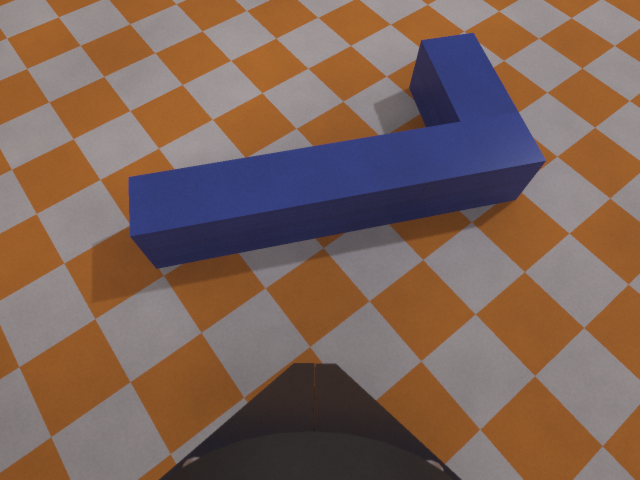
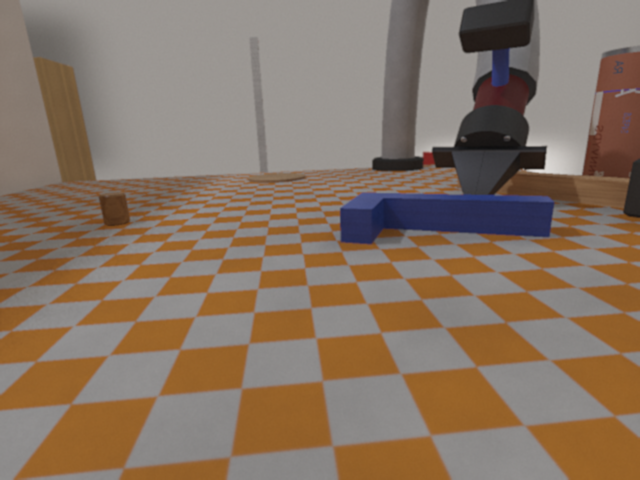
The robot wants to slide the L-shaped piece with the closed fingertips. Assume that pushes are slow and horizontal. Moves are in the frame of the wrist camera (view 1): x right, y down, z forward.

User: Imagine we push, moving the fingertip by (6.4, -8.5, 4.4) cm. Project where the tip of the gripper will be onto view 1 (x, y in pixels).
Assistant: (482, 115)

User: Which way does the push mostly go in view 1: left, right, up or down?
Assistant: up

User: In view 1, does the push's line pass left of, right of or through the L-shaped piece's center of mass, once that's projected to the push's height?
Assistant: Right of it

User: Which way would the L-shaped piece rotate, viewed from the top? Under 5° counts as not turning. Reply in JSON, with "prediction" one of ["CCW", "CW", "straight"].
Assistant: {"prediction": "CCW"}
